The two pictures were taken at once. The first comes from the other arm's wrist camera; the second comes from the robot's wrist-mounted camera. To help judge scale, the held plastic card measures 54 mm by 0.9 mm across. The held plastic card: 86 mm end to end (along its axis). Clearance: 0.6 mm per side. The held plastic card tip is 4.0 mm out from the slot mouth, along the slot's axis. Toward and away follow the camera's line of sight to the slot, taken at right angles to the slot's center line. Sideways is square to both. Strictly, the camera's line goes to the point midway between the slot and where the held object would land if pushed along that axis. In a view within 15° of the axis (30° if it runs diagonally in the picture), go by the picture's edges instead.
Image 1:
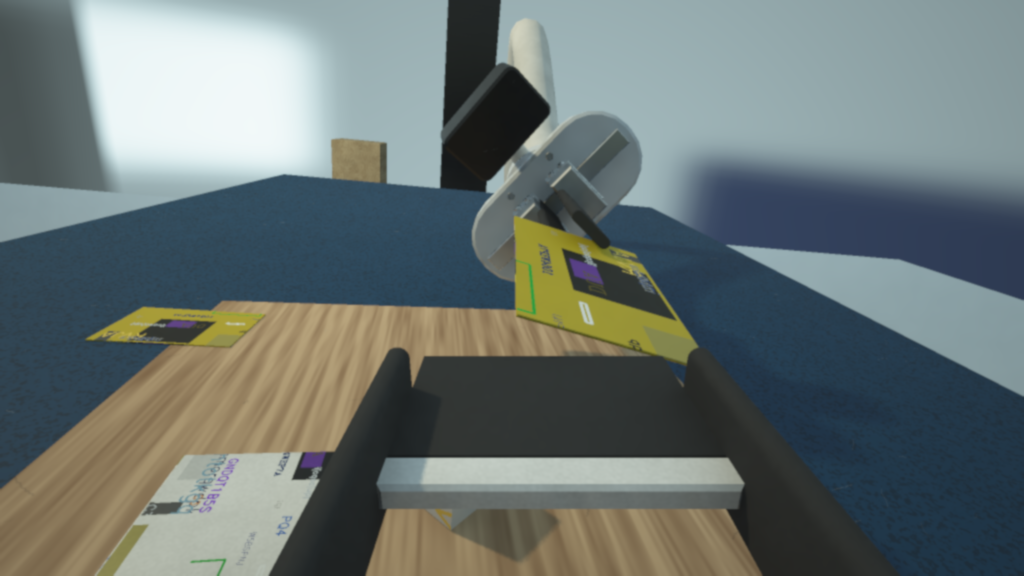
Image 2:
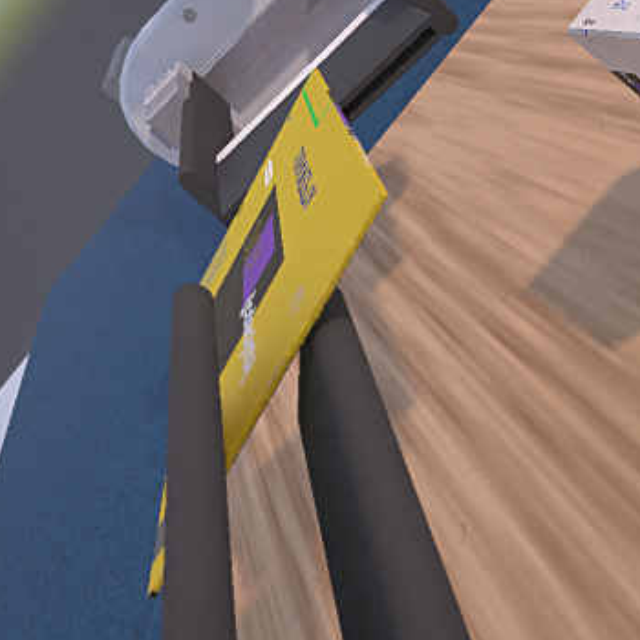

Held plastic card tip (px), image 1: [618, 345]
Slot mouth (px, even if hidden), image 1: [543, 365]
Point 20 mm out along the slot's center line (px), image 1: [538, 330]
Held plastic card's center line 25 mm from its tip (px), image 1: [600, 300]
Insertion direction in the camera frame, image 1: [0.00, 0.34, -0.94]
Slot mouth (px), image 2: [330, 127]
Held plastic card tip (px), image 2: [253, 186]
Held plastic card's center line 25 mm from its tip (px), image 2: [254, 226]
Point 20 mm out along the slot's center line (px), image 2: [347, 157]
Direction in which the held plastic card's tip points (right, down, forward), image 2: [0.09, -0.25, 0.96]
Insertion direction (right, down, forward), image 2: [0.03, -0.30, 0.95]
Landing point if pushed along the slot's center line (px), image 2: [251, 180]
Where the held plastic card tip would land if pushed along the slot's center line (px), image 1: [622, 352]
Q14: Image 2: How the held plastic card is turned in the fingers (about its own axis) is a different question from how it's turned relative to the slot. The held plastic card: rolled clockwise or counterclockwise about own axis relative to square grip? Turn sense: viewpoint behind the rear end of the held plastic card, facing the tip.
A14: Clockwise
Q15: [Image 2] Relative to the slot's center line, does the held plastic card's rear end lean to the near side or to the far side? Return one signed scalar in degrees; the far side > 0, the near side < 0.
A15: -4.4
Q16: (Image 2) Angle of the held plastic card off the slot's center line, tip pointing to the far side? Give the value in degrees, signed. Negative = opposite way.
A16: 4.4
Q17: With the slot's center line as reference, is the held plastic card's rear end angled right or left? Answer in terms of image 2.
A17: Left
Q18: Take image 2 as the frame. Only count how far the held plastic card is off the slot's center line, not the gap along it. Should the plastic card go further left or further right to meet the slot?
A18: right
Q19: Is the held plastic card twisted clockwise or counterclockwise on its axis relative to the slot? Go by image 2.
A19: Counterclockwise
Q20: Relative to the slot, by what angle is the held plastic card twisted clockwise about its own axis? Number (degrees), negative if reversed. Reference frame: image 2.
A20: -18.1
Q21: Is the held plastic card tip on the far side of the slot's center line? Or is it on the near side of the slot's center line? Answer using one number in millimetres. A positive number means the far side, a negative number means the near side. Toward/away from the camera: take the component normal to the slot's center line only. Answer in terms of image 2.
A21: 5.1
